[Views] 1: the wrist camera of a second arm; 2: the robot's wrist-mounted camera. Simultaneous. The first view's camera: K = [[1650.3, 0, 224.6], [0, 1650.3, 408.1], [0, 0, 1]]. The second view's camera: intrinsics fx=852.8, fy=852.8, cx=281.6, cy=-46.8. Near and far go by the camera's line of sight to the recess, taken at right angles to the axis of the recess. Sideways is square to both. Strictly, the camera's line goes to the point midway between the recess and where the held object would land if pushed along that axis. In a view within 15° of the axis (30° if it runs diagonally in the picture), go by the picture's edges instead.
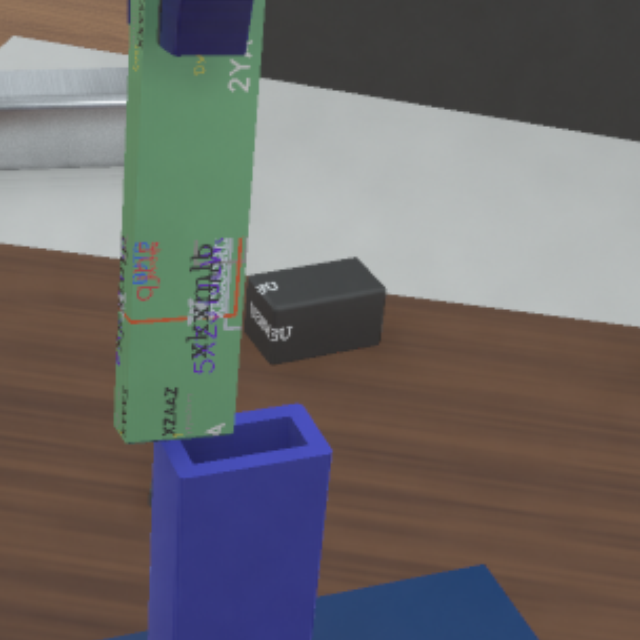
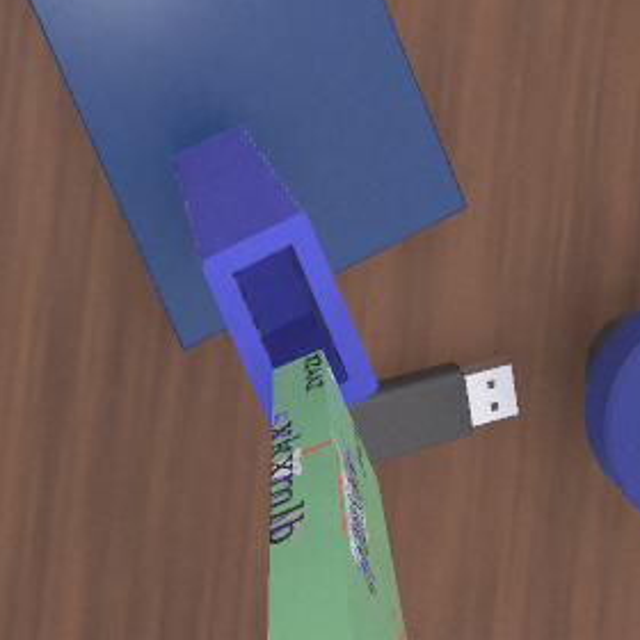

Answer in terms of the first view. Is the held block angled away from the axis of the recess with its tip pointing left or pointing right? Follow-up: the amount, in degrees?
Left, 0.6 degrees
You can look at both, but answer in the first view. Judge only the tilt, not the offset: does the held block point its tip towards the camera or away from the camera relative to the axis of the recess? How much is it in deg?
Towards, 11.0 degrees
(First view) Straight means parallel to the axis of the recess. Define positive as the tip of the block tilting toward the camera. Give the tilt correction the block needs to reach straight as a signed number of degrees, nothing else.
-11.0
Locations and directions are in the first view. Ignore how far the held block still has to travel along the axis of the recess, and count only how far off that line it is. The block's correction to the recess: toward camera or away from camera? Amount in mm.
Away from camera, 3.6 mm.
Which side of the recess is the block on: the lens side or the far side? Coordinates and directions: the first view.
the lens side
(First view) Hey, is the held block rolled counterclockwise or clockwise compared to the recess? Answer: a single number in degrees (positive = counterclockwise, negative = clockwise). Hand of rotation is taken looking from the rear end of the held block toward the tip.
0.0
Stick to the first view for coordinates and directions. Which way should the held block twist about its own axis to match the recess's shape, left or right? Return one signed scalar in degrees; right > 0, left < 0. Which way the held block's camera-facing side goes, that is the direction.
0.0
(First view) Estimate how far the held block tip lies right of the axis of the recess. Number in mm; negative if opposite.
-12.6
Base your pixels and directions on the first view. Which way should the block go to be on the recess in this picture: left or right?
right
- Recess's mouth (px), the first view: [242, 439]
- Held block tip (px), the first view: [173, 432]
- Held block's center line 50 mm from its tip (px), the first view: [188, 160]
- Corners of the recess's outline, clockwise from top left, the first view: [176, 434], [290, 416], [308, 444], [193, 464]
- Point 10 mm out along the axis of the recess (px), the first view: [245, 394]
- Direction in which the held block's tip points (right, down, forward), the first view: [-0.06, 0.91, 0.40]
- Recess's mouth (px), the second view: [291, 327]
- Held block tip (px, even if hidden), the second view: [325, 423]
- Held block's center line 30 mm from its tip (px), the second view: [339, 578]
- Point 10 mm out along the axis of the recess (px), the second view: [307, 359]
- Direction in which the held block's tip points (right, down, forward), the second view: [0.00, 0.00, 1.00]
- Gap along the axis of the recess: 3.4 mm
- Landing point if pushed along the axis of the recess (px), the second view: [319, 410]
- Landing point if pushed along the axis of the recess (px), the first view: [172, 447]
